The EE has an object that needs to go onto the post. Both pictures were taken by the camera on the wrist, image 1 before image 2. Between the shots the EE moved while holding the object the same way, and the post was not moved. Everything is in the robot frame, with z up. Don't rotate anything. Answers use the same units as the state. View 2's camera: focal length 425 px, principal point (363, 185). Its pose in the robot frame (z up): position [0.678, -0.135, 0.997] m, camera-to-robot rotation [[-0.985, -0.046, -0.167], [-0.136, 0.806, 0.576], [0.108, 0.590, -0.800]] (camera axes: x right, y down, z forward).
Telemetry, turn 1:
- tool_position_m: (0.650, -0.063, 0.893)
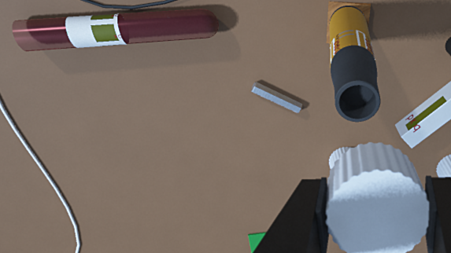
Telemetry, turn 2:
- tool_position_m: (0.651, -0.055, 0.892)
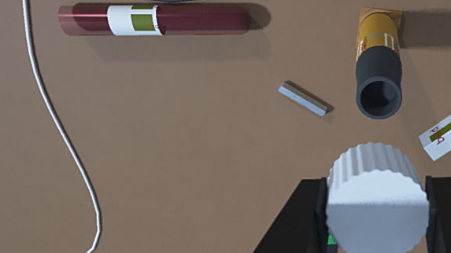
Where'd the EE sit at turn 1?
(0.650, -0.063, 0.893)
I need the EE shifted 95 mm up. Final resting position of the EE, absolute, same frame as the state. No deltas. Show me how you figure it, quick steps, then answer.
Now at (0.651, -0.055, 0.892)
Move by (0.000, 0.000, 0.095)
x: 0.651 + 0.000 = 0.651
y: -0.055 + 0.000 = -0.055
z: 0.892 + 0.095 = 0.987
Final answer: (0.651, -0.055, 0.987)
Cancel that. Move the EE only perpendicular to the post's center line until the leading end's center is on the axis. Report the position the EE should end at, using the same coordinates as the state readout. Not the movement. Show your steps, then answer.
Now at (0.651, -0.055, 0.892)
Move by (-0.004, 0.008, 0.001)
x: 0.651 - 0.004 = 0.647
y: -0.055 + 0.008 = -0.047
z: 0.892 + 0.001 = 0.893
Final answer: (0.647, -0.047, 0.893)
